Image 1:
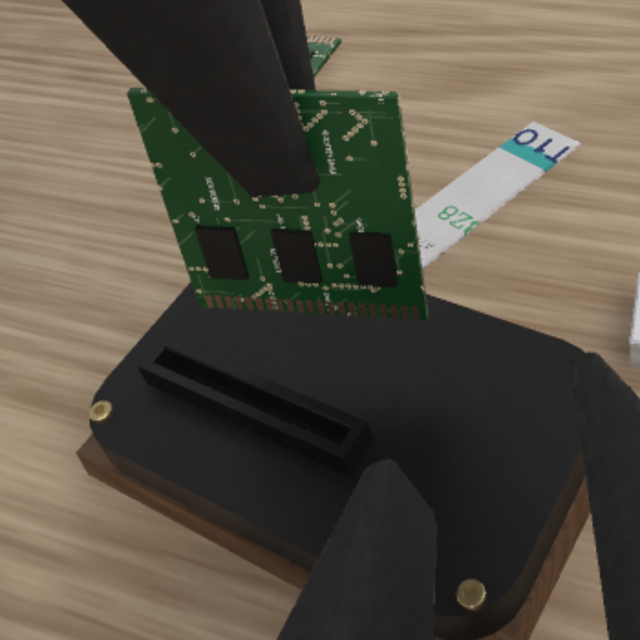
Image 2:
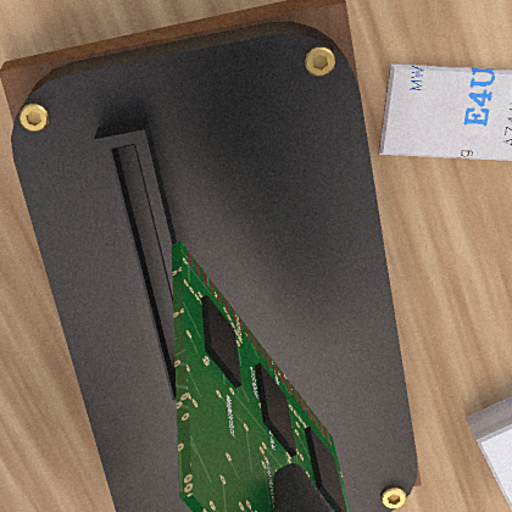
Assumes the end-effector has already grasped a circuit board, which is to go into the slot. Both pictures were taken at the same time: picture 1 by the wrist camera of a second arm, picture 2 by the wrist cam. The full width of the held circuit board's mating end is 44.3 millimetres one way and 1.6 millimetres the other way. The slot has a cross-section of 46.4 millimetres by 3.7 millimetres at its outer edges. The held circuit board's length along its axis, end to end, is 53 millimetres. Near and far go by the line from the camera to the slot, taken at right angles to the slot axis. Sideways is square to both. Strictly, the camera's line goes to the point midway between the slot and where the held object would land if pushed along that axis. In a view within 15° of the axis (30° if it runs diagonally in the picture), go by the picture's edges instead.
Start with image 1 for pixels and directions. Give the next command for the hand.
Swing the circuit board's rear end 4° left, pivoting on its leading end. Twist it 22° clockwise, as seen from its rear end. Shift the circuit board 17.2 mm left and 1.5 mm towards the camera. Then push it straight in.
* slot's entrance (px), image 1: [246, 392]
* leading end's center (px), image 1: [312, 310]
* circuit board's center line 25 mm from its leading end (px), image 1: [289, 217]
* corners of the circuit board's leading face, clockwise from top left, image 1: [204, 301], [426, 313], [425, 320], [201, 308]
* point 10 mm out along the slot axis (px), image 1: [231, 360]
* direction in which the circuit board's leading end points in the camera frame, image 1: [0.10, 0.78, 0.62]
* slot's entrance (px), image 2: [154, 278]
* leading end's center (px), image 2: [255, 345]
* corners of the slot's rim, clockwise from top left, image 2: [111, 150], [133, 145], [194, 394], [173, 398]
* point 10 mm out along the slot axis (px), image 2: [151, 307]
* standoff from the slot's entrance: 11.4 mm
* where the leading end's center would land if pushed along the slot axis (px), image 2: [253, 310]
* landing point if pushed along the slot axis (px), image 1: [326, 348]
